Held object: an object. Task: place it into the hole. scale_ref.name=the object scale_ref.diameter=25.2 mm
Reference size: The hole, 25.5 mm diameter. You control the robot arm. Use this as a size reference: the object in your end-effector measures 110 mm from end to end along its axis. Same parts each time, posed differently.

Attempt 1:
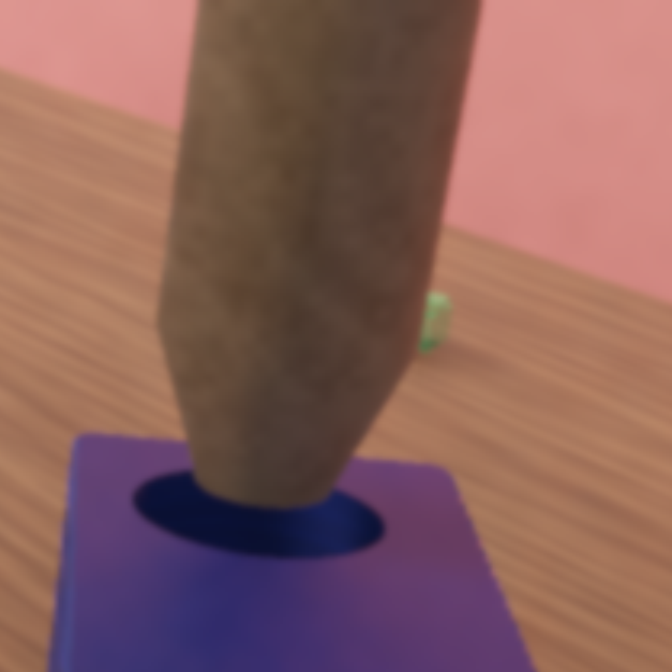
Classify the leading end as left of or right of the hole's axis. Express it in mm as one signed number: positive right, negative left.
0.0

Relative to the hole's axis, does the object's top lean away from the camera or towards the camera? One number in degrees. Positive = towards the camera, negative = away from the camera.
0.0

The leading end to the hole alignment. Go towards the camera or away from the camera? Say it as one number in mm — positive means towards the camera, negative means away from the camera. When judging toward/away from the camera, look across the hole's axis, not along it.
0.0

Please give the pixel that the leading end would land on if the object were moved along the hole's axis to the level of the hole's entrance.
(258, 511)

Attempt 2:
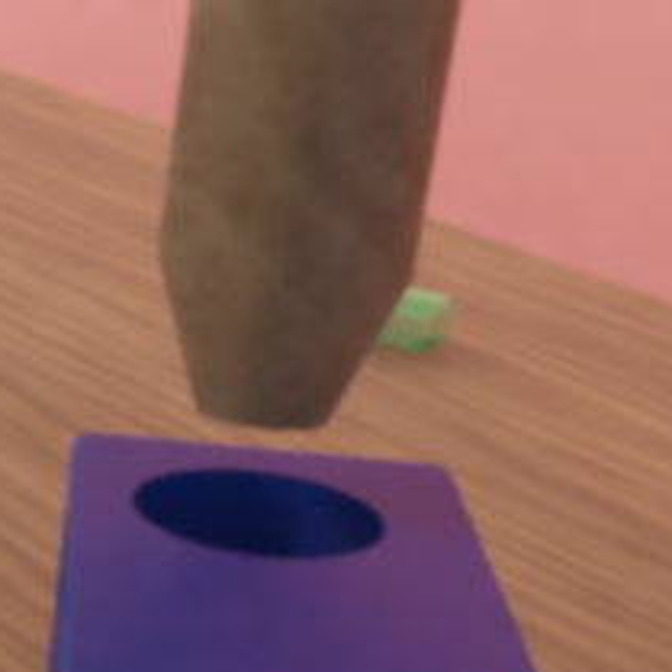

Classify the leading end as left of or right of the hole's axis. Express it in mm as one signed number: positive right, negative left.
-1.2

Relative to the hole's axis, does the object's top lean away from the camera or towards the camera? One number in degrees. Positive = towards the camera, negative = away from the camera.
-5.7

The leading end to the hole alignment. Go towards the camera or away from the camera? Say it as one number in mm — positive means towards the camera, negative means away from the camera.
6.7

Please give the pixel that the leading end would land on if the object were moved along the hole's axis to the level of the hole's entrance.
(249, 487)

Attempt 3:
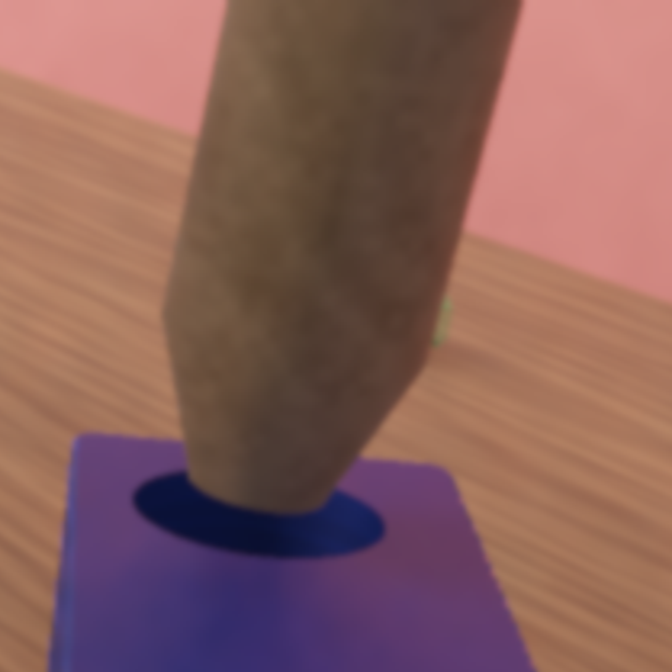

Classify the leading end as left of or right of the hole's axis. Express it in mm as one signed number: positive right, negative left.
-0.5

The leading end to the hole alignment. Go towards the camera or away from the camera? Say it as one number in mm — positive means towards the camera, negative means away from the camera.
-5.2

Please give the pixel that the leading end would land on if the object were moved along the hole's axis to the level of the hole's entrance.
(250, 528)

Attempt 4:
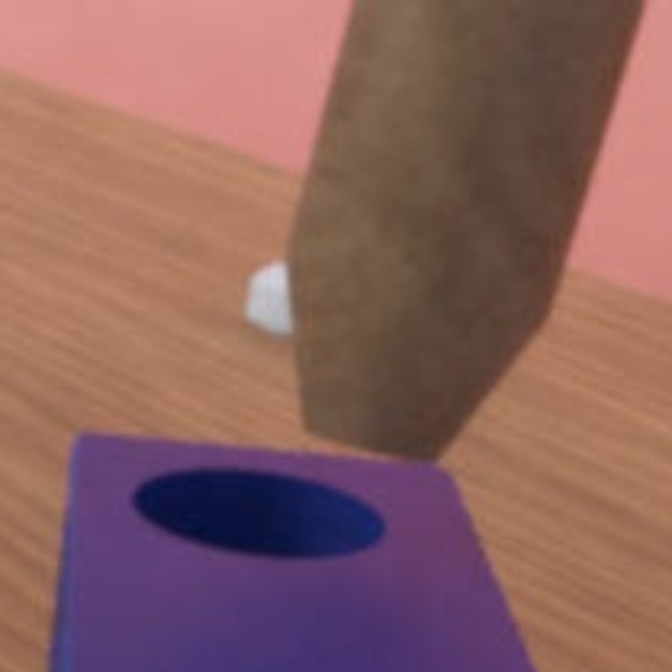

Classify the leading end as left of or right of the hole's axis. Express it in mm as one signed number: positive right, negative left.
9.6

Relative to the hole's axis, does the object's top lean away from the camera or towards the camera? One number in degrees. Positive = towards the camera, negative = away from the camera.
-10.0

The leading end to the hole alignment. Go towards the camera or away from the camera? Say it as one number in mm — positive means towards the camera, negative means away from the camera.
-3.7

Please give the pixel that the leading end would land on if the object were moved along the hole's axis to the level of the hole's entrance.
(353, 537)

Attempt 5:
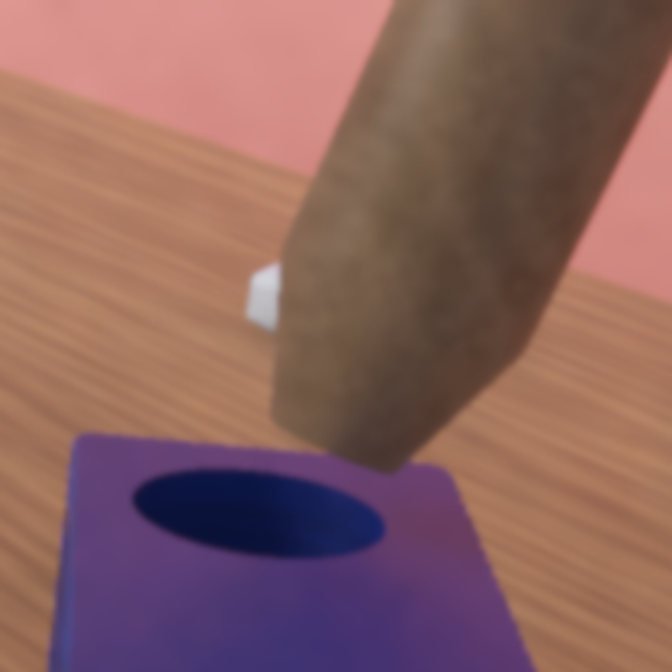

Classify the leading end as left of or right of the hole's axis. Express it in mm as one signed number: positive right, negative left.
6.1

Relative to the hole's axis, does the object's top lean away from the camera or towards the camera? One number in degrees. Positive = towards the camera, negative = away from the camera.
-10.7

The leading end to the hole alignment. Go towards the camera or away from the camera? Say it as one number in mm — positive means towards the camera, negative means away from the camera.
-0.4

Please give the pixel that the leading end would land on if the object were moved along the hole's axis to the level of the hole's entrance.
(319, 521)

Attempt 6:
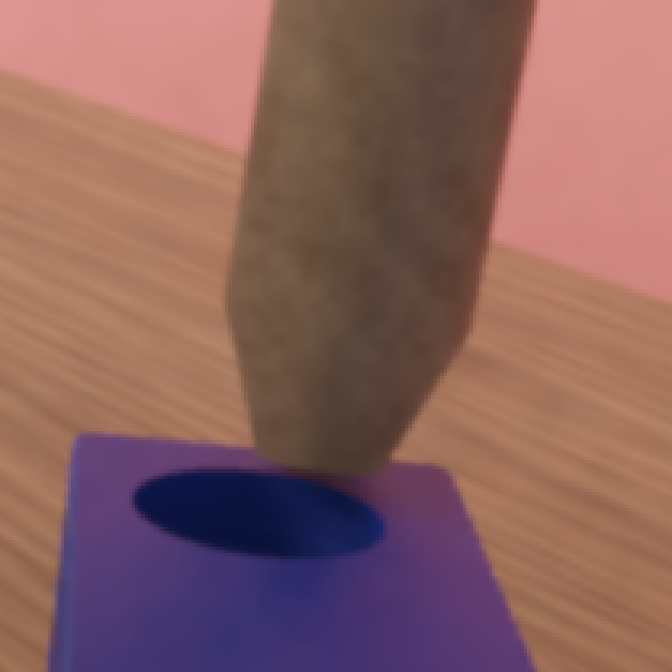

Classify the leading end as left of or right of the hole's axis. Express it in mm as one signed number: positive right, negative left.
5.3

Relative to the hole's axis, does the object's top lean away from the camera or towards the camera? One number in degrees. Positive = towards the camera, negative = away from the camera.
-8.7

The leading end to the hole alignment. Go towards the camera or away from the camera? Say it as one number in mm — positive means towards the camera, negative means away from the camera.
12.6

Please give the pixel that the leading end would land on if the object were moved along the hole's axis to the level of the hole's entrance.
(316, 478)
